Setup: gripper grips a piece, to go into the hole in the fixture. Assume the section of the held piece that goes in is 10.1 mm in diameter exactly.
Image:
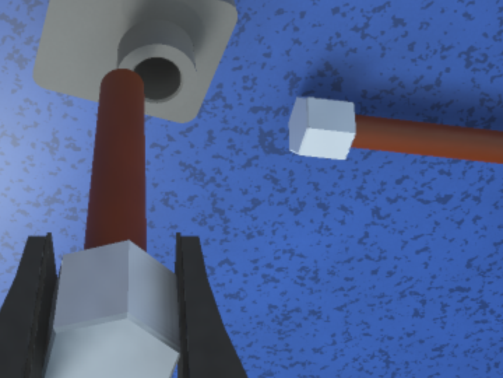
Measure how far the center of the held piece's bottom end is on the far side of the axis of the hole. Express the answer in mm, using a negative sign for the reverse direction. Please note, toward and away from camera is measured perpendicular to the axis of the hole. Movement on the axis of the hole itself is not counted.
-4

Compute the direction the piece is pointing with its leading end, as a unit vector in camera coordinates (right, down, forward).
[-0.01, -0.54, 0.84]

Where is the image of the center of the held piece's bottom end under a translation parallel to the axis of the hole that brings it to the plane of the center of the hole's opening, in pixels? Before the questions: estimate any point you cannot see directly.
[123, 67]

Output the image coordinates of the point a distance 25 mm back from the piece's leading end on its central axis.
[119, 147]

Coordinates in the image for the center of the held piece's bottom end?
[122, 88]

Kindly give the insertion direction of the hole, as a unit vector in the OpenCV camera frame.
[0.00, -0.60, 0.80]

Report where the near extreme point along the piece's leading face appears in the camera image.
[122, 68]

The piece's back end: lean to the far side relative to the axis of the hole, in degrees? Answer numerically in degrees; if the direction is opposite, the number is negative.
-4

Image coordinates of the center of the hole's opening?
[156, 80]
